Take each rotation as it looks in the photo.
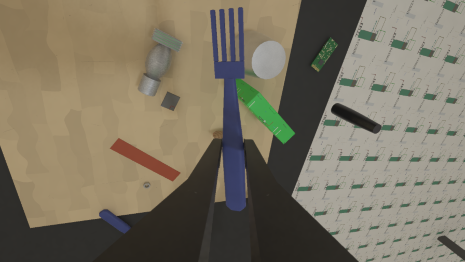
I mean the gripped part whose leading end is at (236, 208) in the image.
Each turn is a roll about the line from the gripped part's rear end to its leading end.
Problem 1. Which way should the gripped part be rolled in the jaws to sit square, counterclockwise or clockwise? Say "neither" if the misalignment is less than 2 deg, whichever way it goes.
counterclockwise
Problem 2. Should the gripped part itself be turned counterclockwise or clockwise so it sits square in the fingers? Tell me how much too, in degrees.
14.1 deg counterclockwise
